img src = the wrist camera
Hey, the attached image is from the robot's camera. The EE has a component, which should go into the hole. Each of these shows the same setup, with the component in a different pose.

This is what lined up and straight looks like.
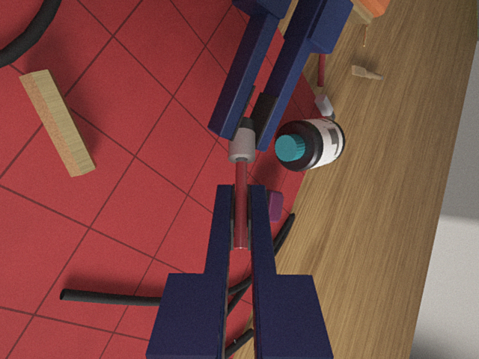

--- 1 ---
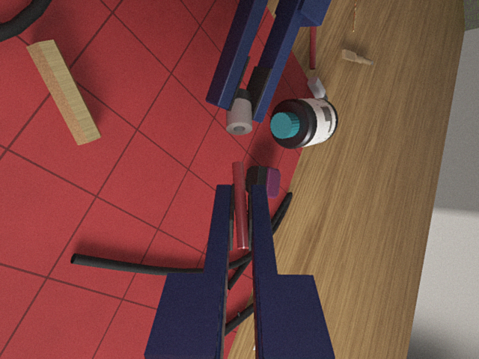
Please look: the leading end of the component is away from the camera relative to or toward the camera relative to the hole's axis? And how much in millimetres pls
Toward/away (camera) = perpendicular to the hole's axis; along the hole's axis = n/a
toward, 1.4 mm
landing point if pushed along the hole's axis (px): (236, 127)

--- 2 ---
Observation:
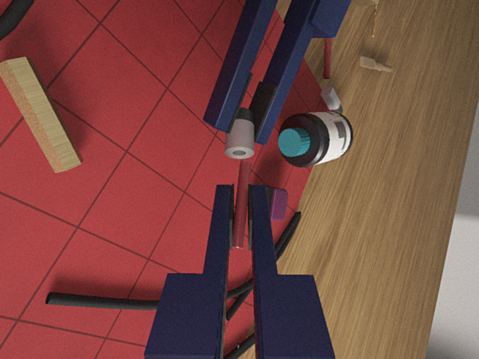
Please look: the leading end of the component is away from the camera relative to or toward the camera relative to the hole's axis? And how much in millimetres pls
away, 12.0 mm
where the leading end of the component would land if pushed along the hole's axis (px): (245, 161)

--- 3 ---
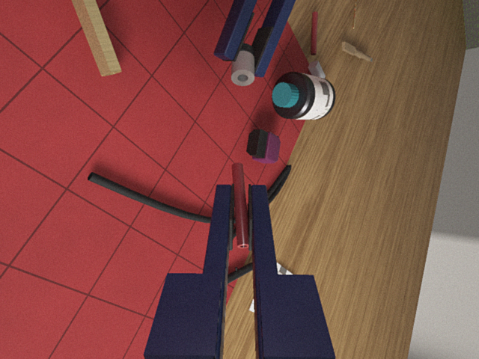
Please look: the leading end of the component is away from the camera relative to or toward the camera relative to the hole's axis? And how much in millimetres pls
toward, 2.4 mm
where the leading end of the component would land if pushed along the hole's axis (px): (238, 75)

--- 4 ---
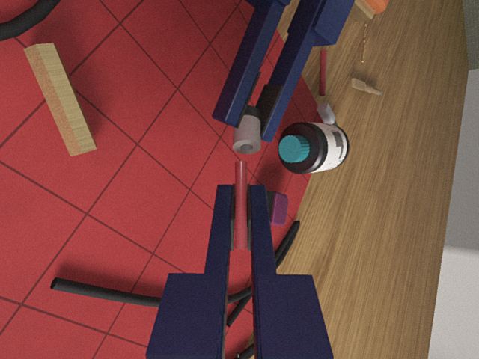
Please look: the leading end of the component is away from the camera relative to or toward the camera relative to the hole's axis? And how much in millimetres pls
away, 0.7 mm
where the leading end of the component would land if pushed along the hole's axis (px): (241, 147)

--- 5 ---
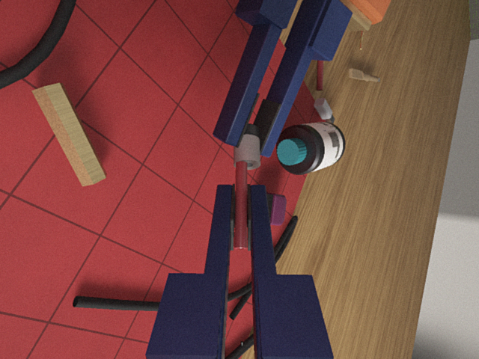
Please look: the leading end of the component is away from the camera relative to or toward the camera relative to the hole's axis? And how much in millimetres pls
toward, 4.9 mm
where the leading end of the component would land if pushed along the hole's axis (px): (241, 162)

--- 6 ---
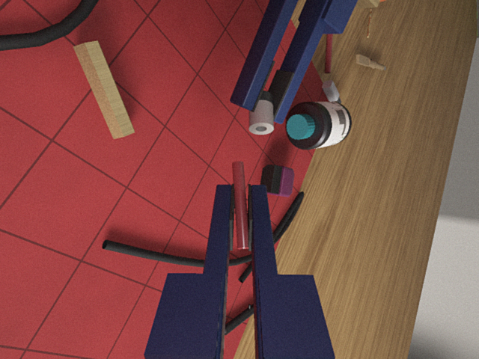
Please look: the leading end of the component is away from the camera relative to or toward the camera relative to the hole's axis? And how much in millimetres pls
toward, 11.4 mm
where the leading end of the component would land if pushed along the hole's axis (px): (238, 119)

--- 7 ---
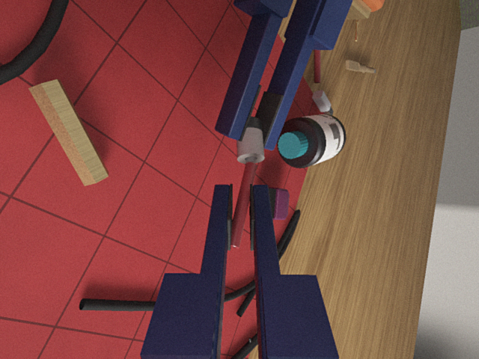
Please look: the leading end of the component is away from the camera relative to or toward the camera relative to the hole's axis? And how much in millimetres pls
0.0 mm
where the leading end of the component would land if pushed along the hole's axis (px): (250, 158)
